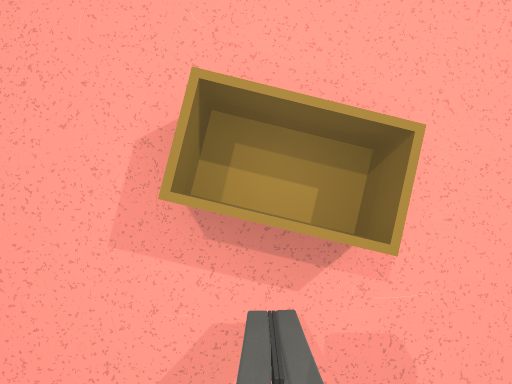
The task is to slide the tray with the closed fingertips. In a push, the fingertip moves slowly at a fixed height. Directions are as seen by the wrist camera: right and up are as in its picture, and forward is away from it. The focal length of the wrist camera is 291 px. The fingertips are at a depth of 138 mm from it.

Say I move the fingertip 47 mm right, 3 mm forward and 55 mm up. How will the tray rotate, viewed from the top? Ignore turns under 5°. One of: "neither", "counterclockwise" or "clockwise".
counterclockwise

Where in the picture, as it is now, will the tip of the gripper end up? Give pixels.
[368, 205]

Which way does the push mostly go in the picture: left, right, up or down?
up

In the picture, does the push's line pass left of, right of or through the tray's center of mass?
Right of it

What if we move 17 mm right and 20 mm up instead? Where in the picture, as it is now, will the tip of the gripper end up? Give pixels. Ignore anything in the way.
[307, 279]

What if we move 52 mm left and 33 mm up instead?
[161, 252]
